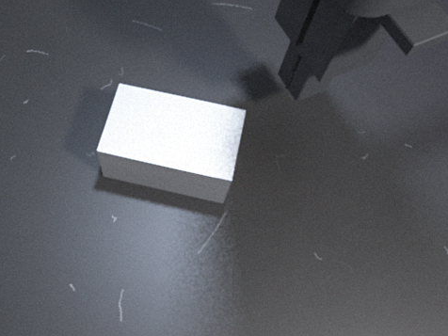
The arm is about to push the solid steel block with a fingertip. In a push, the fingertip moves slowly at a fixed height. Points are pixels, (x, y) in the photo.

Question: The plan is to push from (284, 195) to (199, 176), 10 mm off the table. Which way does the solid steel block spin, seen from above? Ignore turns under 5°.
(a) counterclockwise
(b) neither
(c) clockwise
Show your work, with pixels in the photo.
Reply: In the photo, it goes mostly left.
The center of mass is at (172, 144). Projected to the push's height, it's at (171, 148).
The push's line passes below the center of mass.
Pushing left, below the center of mass, turns it clockwise.
Answer: c
